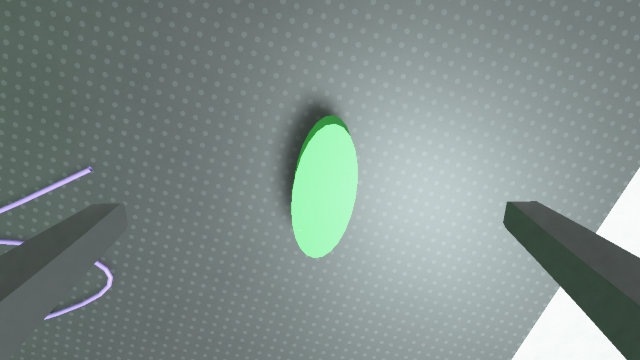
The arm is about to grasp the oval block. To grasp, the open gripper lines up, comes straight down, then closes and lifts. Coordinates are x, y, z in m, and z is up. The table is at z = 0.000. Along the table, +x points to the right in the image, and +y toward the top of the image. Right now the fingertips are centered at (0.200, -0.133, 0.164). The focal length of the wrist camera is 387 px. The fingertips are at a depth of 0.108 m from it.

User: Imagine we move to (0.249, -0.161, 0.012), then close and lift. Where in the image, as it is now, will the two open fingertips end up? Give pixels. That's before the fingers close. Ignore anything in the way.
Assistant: (309, 153) and (466, 152)

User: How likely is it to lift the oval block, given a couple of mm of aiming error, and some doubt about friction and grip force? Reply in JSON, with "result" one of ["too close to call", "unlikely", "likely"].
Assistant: {"result": "unlikely"}

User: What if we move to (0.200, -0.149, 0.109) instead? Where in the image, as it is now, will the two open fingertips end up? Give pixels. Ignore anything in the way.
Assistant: (191, 191) and (440, 190)
